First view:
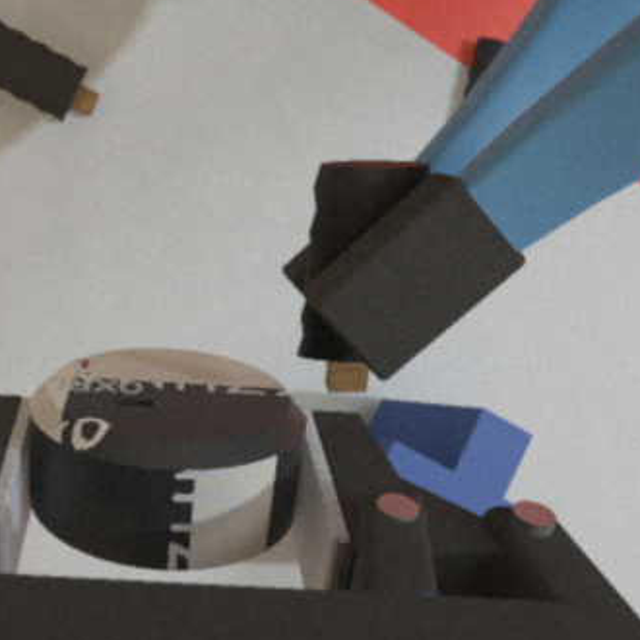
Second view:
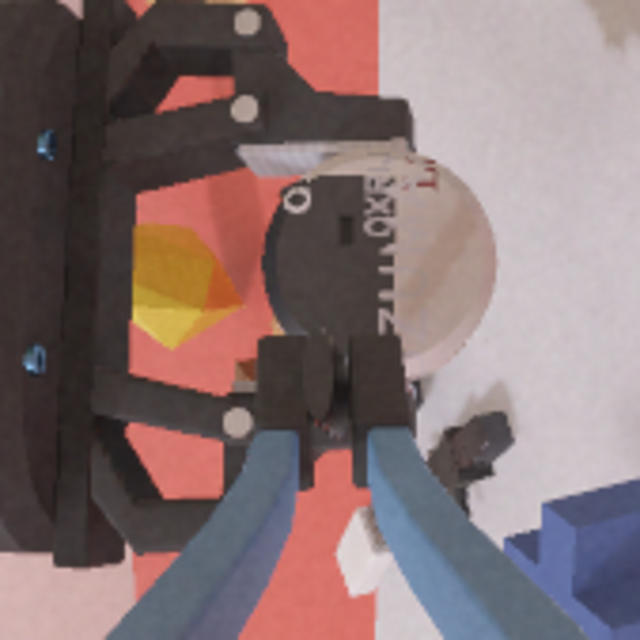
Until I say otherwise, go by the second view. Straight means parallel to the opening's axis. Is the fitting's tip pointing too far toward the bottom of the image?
Yes
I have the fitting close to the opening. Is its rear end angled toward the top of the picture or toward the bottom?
Top
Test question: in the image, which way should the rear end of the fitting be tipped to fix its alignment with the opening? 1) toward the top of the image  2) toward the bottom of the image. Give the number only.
2
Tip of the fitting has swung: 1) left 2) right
2
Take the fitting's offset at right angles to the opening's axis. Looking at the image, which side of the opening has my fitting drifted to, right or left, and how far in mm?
Left, 0.9 mm
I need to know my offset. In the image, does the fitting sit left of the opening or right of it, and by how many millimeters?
Left of it, 0.9 mm
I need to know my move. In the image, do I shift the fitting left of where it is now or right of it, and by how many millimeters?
Right of it, 0.9 mm
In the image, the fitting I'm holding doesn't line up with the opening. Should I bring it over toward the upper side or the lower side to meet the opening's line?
upper
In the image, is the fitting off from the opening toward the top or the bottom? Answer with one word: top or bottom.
bottom
